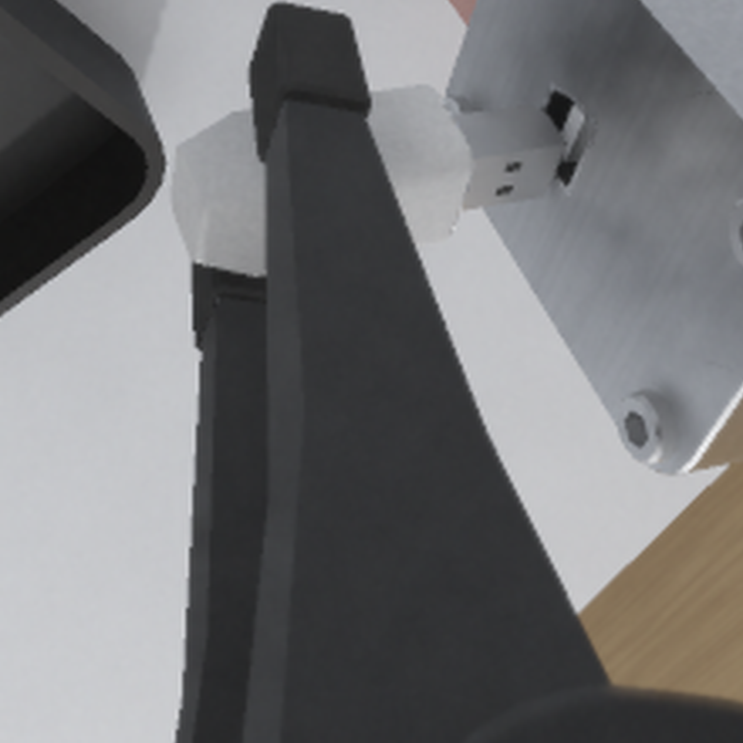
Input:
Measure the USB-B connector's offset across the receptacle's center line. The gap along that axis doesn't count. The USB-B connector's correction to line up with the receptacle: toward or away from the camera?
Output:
Toward
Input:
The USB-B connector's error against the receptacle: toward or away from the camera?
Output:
Away
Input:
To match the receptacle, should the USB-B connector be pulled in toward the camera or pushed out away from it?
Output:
Pulled in
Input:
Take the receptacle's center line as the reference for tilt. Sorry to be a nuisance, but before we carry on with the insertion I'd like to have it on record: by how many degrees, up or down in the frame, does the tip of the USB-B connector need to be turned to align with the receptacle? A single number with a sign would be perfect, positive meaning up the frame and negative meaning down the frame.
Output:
-2°
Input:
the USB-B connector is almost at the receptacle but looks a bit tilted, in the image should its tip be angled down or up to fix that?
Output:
its tip should be angled down.
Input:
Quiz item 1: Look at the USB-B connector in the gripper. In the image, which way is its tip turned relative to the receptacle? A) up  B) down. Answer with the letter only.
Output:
A
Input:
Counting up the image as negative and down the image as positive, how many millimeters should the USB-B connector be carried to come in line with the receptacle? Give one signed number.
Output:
-0.9 mm
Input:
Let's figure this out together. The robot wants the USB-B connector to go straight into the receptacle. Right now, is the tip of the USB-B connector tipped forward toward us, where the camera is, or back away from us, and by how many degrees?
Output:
Forward toward us, 2 degrees.
